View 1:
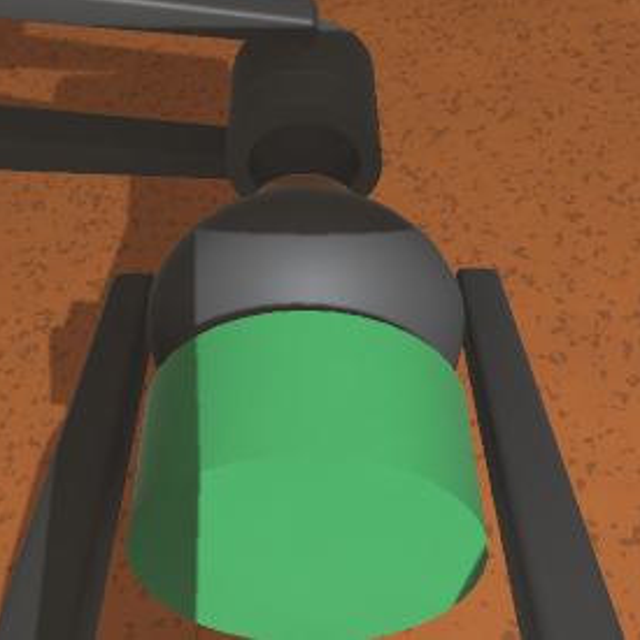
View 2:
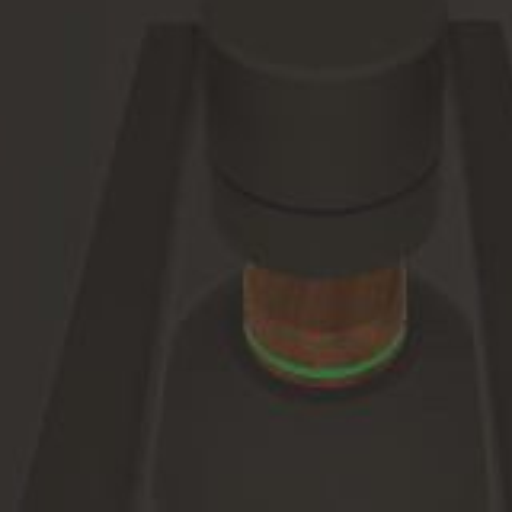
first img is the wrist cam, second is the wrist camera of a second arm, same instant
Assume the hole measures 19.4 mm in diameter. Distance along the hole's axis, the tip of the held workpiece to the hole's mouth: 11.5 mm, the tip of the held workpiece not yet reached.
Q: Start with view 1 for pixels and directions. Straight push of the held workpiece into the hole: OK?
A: Yes. It's lined up and straight, so slide it straight in.
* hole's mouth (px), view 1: [303, 165]
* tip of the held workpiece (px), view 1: [304, 214]
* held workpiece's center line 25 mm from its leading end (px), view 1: [305, 341]
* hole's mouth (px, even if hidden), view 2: [324, 193]
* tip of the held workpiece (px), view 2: [324, 273]
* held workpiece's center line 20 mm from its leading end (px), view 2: [325, 405]
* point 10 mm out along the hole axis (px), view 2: [325, 263]
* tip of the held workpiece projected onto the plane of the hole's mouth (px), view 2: [324, 193]
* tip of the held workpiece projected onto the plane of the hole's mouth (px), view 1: [304, 165]
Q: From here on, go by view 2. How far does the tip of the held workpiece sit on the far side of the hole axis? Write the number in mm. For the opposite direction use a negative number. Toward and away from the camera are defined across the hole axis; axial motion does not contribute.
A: 0
